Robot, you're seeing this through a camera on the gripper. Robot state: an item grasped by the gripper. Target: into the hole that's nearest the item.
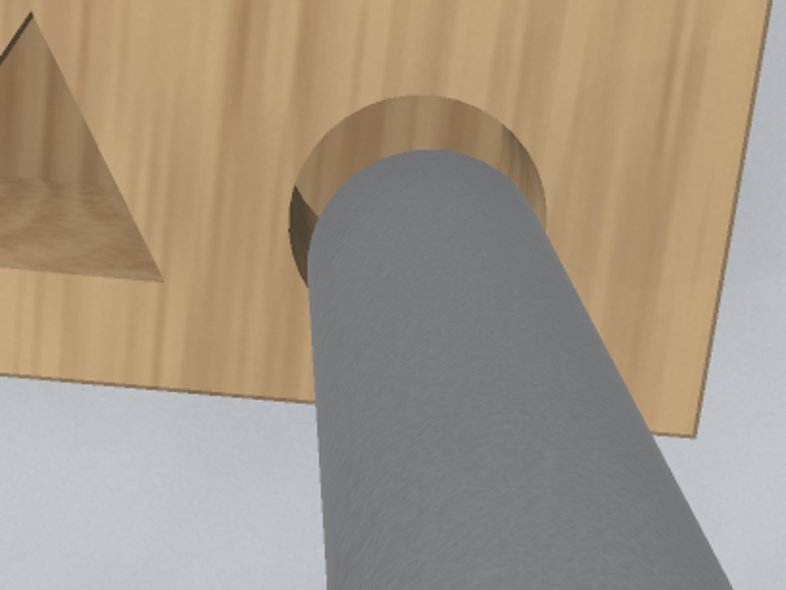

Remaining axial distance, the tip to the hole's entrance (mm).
Unclear when looking along the axis: roughly 0 to 15 mm. A look from the side would settle it.

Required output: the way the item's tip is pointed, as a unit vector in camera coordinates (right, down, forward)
[-0.01, -0.31, 0.95]

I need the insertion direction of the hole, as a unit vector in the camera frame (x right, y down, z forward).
[-0.01, -0.31, 0.95]

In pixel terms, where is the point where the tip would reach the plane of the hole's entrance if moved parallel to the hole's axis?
[418, 235]

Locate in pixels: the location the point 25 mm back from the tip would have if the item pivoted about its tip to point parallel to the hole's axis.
[445, 331]

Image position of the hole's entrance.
[417, 222]

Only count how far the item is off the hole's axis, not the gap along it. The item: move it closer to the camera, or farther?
Closer

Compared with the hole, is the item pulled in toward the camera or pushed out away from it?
Pushed out

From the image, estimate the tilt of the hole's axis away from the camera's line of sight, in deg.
15

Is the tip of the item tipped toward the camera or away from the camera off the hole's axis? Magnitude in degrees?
0°

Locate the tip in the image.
[425, 262]

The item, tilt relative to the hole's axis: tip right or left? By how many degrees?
0°
